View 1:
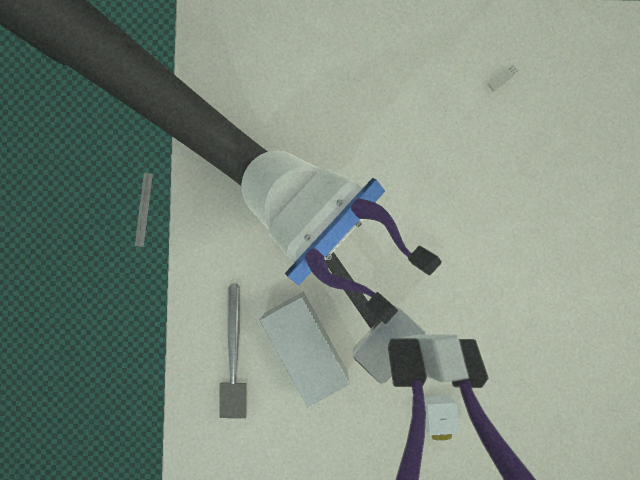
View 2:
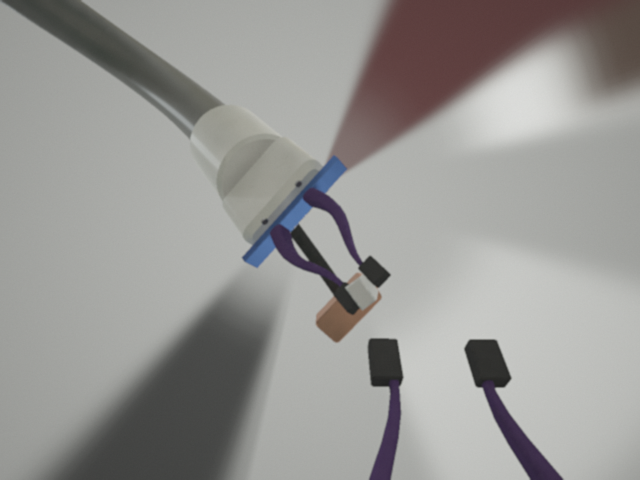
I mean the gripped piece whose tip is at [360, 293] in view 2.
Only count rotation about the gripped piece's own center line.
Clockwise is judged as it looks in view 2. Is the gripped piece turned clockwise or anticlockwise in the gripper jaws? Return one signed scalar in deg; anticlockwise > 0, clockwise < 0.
-10
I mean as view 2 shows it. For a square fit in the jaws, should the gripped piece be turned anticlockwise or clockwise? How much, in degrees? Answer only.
anticlockwise, 10°
